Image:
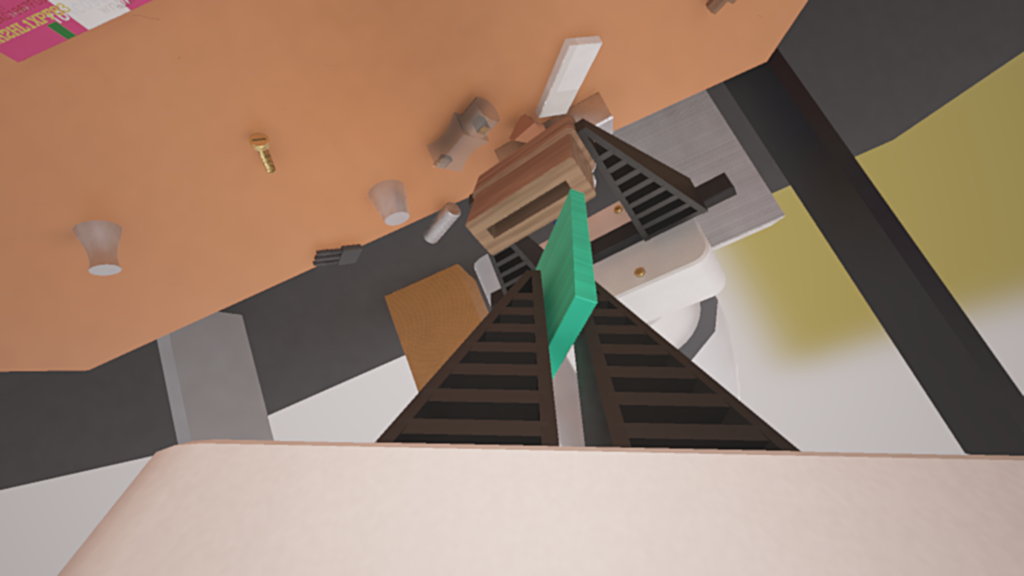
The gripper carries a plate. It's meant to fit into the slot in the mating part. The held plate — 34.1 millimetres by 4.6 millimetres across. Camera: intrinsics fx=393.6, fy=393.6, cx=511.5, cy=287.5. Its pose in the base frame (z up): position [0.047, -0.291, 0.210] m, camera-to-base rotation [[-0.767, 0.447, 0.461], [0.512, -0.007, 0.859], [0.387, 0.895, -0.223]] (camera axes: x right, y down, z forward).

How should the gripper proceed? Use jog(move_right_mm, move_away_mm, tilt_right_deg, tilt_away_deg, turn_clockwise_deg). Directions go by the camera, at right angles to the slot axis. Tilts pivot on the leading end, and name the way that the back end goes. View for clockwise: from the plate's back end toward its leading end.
jog(-10.7, -2.4, 1, 4, 36)
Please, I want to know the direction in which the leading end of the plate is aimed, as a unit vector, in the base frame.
[0.03, 0.75, -0.66]
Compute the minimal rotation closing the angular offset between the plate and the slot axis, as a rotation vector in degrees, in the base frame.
[-4, 1, 1]
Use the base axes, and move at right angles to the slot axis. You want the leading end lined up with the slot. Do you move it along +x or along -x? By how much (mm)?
+x, 6.7 mm
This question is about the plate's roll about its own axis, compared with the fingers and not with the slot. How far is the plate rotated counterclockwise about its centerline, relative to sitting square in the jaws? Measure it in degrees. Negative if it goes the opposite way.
-17
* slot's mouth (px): [527, 211]
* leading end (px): [557, 236]
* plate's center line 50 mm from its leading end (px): [555, 338]
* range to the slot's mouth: 14.3 cm
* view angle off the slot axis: 29 degrees
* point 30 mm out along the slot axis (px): [521, 260]
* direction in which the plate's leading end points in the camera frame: [0.10, -0.58, 0.81]
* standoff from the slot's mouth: 11.9 mm
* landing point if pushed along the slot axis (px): [557, 218]
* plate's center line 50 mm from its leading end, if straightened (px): [556, 348]
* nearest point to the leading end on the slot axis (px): [525, 228]
